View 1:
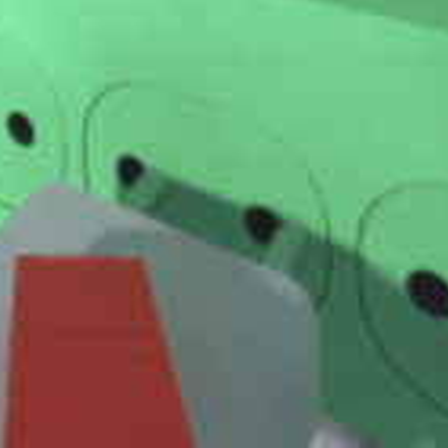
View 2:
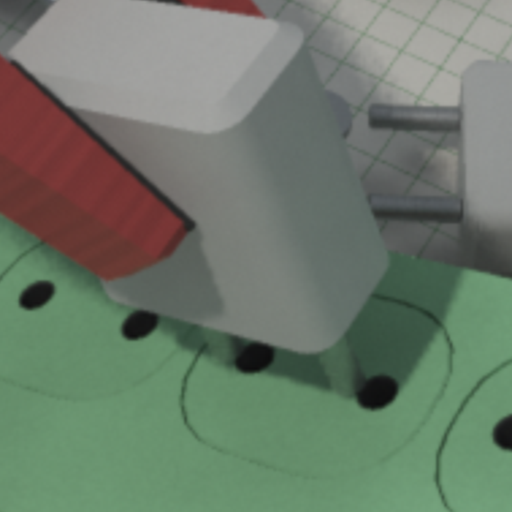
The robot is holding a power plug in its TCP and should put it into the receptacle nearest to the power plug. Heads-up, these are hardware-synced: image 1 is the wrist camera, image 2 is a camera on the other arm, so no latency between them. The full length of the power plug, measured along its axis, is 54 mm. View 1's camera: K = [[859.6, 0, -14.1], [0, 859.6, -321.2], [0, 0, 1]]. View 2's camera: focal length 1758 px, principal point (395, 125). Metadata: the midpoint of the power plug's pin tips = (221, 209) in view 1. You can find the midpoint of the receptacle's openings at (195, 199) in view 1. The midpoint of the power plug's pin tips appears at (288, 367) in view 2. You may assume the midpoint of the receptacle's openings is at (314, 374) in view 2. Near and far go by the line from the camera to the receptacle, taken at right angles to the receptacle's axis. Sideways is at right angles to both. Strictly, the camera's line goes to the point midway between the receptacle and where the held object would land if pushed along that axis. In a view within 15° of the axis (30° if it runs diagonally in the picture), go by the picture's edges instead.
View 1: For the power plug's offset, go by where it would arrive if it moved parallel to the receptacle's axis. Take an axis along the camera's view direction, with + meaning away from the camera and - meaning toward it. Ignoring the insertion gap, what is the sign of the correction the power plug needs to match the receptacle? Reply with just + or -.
+
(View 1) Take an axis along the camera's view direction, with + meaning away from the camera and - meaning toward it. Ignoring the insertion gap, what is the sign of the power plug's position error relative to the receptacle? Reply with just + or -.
-
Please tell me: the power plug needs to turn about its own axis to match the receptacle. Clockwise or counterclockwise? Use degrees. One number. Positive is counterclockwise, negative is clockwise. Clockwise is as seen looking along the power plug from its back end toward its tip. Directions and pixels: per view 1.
0.0
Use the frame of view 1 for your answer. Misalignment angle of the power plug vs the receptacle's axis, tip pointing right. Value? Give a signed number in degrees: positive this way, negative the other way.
-0.6
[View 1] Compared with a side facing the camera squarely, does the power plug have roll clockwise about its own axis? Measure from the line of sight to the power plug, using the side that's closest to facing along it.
No
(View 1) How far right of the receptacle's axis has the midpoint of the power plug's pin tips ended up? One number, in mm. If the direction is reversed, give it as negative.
3.2
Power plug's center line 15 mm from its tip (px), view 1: (174, 280)
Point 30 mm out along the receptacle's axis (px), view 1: (83, 350)
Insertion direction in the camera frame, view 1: [0.60, -0.07, 0.80]
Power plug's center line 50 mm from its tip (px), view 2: (152, 74)
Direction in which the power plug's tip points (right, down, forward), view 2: [0.26, 0.73, 0.63]
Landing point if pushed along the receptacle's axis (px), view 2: (289, 369)
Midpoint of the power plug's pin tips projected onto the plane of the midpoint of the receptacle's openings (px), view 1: (222, 208)
